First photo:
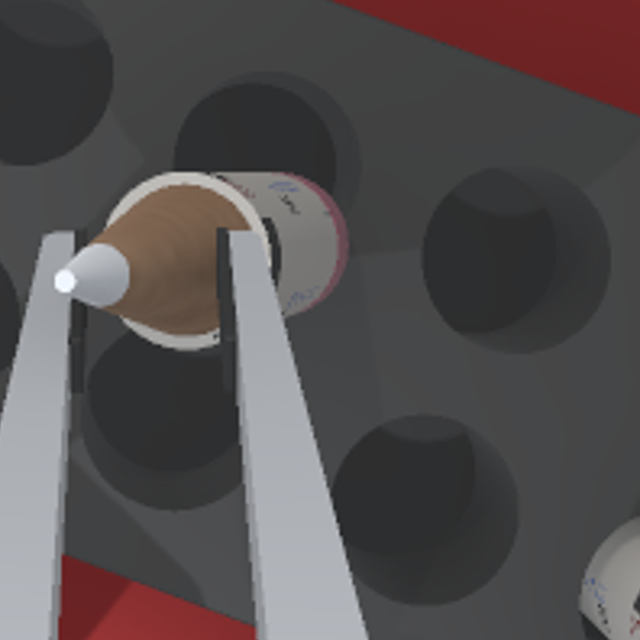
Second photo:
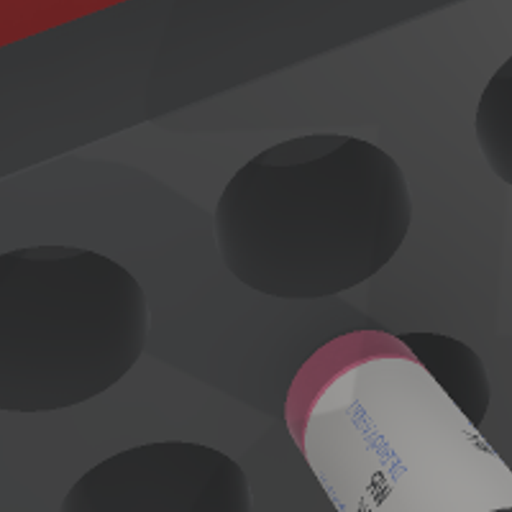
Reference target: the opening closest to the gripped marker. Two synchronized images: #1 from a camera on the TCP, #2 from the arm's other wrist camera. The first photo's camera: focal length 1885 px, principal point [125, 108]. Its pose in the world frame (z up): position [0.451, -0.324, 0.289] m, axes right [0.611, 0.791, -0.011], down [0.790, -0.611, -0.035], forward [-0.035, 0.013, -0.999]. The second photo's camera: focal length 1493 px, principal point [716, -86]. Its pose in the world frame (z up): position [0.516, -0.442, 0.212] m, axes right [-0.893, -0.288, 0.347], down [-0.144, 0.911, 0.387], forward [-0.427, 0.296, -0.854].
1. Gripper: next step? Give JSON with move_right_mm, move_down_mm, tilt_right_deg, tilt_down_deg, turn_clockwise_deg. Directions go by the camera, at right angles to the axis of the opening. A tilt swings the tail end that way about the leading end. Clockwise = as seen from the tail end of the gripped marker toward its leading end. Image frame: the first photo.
{"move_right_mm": -1.3, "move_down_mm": -9.6, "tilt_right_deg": 15, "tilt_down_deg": 0, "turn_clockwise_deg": 0}
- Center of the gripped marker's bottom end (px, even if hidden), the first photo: [279, 243]
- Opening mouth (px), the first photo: [267, 165]
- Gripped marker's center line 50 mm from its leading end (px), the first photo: [180, 261]
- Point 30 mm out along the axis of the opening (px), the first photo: [284, 163]
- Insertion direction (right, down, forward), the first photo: [0.01, 0.04, 1.00]
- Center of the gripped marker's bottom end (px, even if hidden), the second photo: [350, 391]
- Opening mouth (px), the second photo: [402, 406]
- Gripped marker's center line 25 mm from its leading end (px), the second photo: [424, 493]
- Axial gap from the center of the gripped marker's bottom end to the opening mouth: 3.1 mm
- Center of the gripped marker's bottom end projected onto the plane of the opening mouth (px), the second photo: [347, 375]
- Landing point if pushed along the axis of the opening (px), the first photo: [277, 242]
